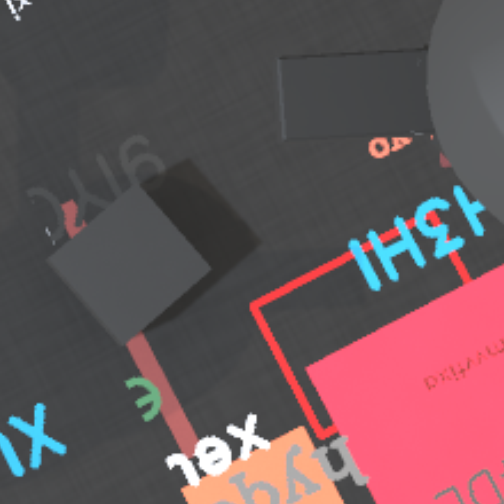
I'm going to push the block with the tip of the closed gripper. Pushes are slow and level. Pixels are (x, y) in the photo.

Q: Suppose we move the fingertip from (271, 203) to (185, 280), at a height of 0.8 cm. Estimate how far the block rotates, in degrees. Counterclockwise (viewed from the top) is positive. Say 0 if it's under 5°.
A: -33
